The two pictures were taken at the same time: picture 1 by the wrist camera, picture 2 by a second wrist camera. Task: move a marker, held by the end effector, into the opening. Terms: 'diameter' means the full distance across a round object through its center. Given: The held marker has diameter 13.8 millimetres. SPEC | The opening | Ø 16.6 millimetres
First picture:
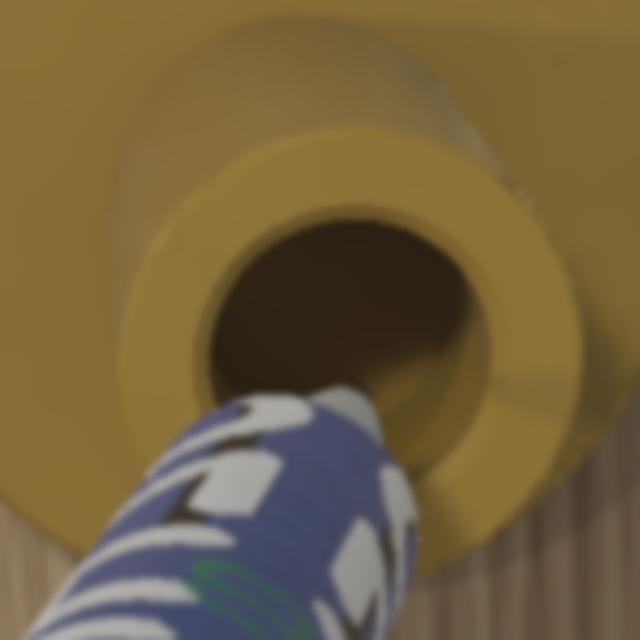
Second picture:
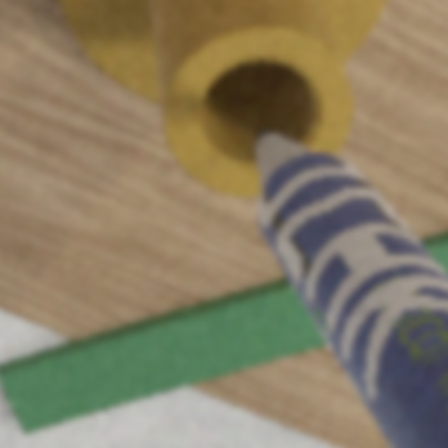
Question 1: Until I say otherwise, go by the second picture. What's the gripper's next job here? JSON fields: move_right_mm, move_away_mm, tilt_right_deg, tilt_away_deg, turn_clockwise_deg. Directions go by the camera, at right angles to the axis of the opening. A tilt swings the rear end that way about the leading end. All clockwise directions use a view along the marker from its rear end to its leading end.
{"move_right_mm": 0.4, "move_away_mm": 0.4, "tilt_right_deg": -8, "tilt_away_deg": 8, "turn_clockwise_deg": 0}
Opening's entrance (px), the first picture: [350, 364]
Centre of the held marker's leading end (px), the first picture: [358, 394]
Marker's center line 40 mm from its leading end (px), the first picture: [251, 578]
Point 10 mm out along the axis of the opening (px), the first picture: [363, 399]
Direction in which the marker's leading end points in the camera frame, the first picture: [0.23, -0.36, 0.90]
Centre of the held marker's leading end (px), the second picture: [259, 132]
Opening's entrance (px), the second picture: [258, 115]
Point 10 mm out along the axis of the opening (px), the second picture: [266, 147]
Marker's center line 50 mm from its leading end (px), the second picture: [352, 262]
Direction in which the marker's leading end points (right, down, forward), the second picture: [-0.34, -0.45, 0.83]
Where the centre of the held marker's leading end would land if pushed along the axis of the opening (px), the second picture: [255, 113]
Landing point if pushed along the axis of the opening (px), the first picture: [351, 374]
